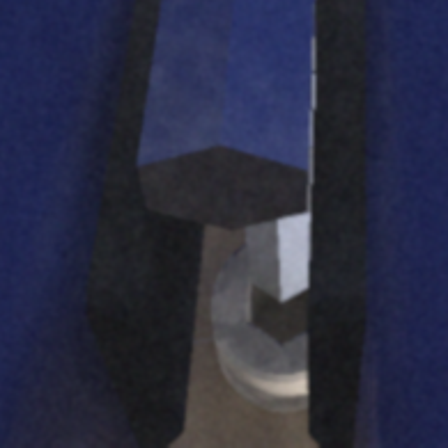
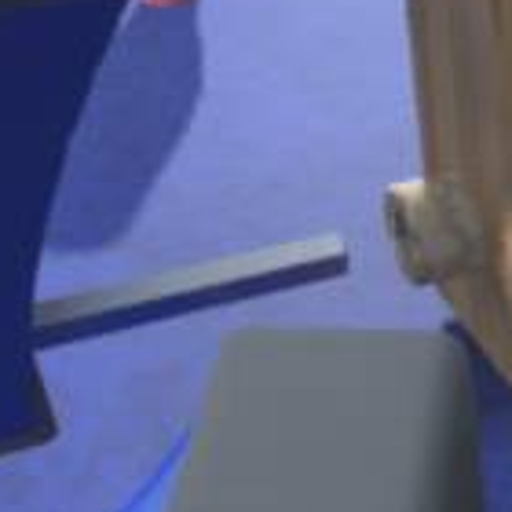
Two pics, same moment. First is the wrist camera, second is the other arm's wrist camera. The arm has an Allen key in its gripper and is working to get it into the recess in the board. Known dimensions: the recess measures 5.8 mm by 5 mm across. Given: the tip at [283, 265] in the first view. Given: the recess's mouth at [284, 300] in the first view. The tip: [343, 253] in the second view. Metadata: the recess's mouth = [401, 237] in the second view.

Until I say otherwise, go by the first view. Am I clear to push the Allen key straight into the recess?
Yes. It's lined up and straight, so slide it straight in.
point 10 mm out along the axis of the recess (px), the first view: [281, 244]
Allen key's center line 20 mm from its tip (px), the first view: [278, 124]
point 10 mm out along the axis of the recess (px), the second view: [307, 260]
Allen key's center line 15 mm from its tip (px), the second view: [196, 288]
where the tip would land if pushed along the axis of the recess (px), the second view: [401, 238]
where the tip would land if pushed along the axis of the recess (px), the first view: [284, 299]
